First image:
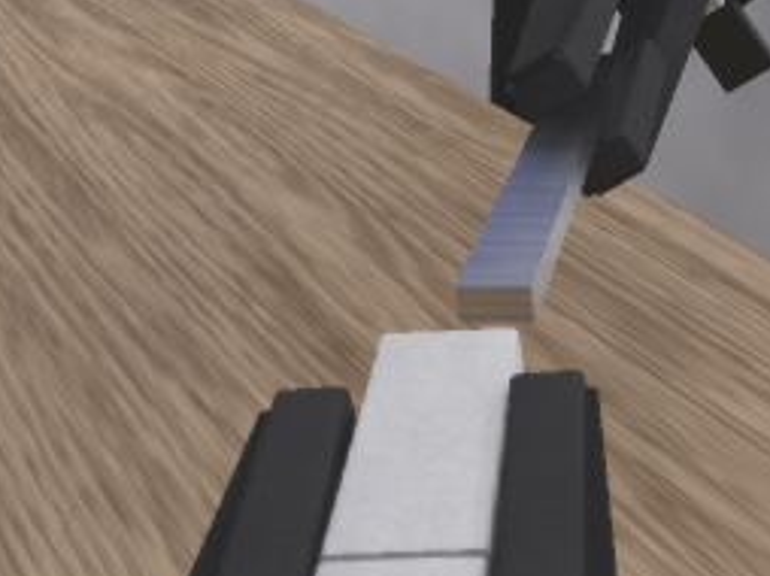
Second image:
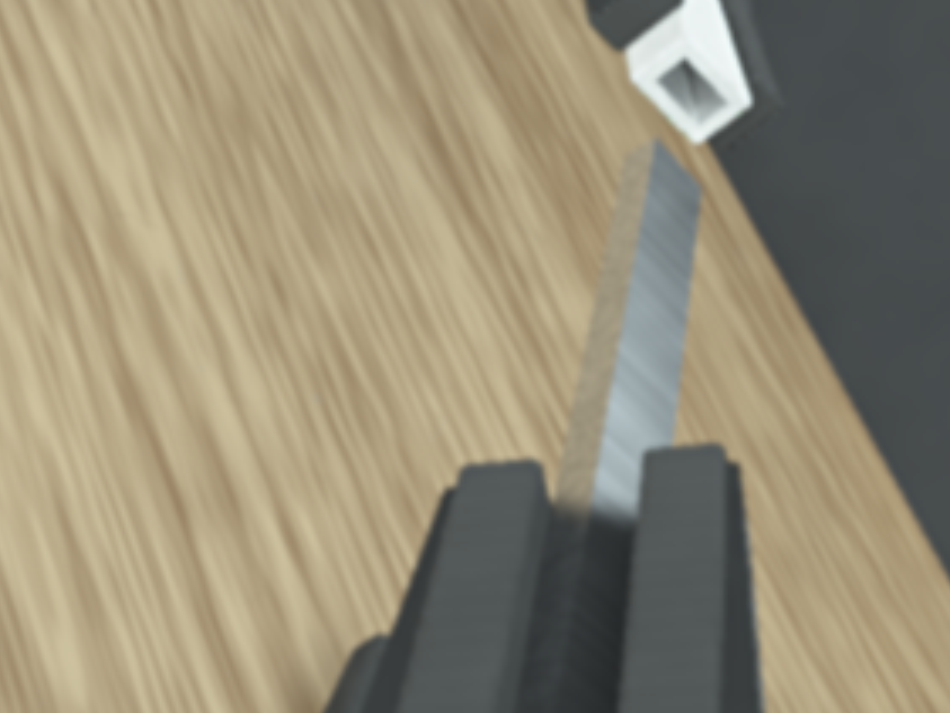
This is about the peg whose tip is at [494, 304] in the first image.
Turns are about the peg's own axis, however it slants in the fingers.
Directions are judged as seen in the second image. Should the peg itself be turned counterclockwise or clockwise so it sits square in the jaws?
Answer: Clockwise
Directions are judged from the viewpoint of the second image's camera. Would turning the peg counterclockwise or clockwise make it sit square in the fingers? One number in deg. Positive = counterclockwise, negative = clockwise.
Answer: -31
